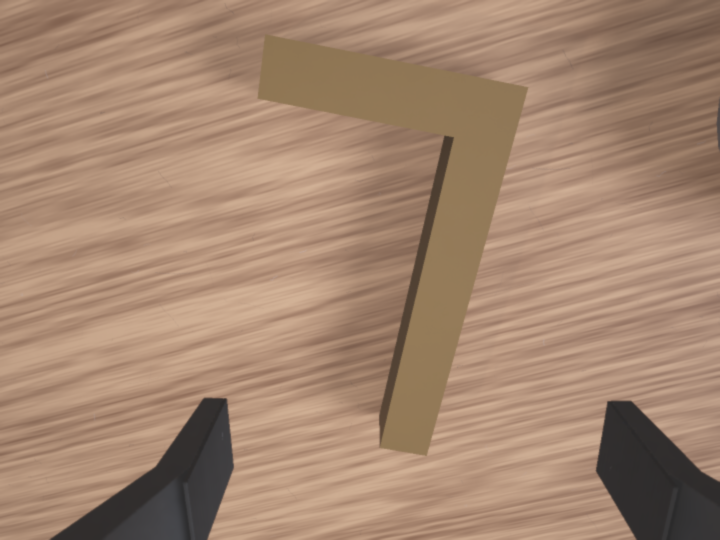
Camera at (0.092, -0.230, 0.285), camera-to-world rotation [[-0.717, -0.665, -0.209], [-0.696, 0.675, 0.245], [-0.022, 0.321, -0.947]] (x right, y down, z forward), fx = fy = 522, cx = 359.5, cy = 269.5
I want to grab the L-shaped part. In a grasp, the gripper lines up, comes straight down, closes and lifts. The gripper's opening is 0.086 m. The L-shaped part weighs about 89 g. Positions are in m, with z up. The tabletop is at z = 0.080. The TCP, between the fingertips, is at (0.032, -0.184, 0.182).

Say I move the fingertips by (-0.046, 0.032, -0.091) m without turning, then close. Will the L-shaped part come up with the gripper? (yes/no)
yes
